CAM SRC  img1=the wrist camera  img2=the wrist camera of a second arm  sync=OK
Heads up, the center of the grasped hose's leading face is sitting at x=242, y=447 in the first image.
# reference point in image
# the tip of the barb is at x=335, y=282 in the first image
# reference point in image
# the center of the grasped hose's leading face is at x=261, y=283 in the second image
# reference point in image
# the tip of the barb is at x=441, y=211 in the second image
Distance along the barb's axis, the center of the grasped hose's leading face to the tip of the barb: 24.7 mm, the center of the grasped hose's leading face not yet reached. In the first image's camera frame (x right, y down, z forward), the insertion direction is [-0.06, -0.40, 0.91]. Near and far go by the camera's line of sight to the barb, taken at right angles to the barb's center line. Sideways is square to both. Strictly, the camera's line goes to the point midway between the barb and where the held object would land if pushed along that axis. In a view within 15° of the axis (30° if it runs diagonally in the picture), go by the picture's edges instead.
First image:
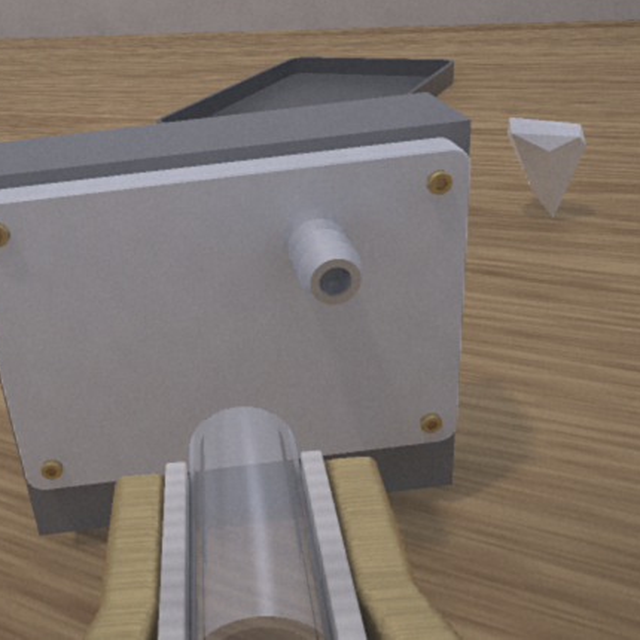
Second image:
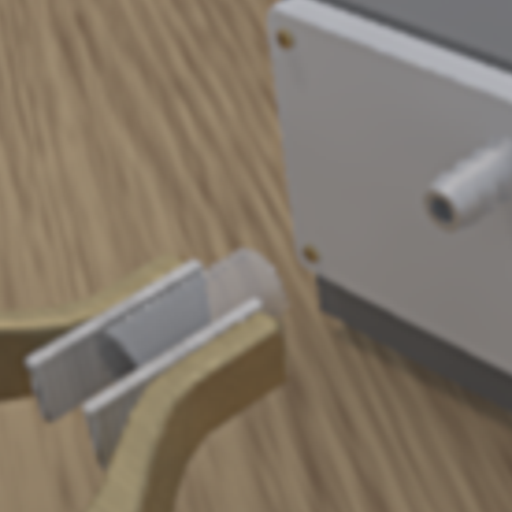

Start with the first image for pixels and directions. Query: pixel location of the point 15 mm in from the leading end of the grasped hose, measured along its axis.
x=251, y=546

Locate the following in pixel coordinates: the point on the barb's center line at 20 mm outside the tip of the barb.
x=374, y=356

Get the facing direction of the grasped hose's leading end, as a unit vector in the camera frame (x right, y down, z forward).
[0.00, -0.41, 0.91]

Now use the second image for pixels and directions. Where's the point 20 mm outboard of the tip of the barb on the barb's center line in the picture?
x=356, y=272

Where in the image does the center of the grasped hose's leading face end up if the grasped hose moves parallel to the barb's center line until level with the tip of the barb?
x=365, y=211

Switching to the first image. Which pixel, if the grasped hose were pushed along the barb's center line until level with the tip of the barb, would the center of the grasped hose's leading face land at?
x=222, y=339

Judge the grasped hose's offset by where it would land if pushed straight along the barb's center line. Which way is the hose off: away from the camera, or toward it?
away

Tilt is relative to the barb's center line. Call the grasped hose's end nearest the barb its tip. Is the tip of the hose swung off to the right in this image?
Yes.

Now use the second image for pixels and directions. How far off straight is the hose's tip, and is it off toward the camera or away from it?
2°, toward the camera

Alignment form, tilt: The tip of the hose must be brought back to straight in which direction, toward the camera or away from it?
The tip must be brought back 2° away from the camera.
